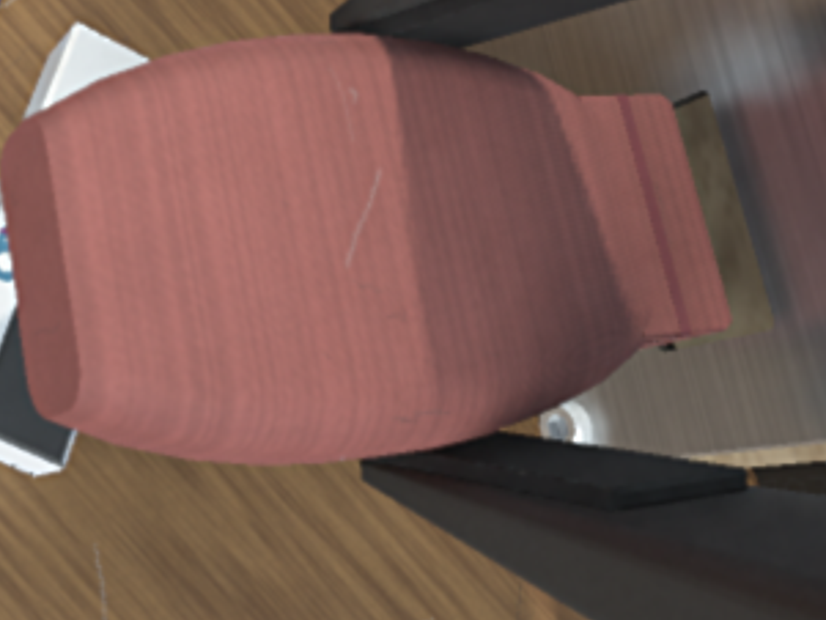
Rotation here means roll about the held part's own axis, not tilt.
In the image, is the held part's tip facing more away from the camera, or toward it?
away

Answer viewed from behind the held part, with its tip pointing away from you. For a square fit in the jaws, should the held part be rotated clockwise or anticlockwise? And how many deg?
clockwise, 13°
